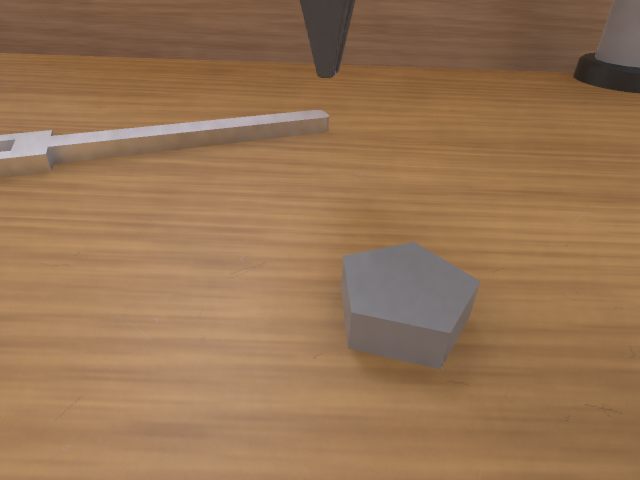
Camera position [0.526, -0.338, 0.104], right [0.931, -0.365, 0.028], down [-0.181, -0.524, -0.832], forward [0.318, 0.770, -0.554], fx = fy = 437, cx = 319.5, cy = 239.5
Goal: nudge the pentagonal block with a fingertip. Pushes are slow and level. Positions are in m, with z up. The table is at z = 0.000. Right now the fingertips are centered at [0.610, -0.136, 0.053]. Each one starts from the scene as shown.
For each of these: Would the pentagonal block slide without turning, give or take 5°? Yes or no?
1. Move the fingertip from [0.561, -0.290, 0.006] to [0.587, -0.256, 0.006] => Yes
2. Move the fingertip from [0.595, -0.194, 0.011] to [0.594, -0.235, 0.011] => Yes
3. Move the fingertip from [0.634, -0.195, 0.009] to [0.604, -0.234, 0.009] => Yes
